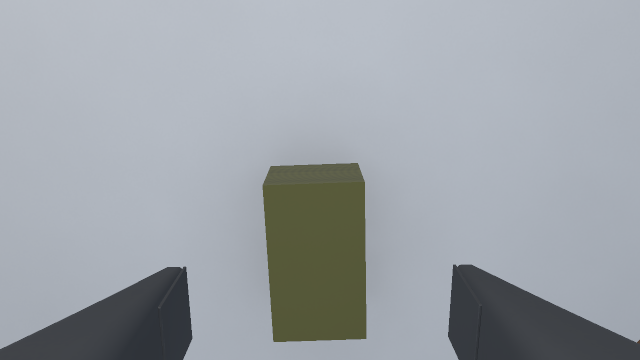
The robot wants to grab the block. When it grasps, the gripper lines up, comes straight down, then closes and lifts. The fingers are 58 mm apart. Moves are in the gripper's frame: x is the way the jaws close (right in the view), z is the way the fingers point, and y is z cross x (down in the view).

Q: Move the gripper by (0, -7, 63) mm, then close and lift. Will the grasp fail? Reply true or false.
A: false

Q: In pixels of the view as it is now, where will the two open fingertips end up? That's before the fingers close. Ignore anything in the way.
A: (234, 193) and (401, 192)

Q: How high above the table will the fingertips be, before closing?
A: 5 mm

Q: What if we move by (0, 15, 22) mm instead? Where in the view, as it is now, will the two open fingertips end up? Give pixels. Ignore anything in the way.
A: (214, 309) and (425, 308)
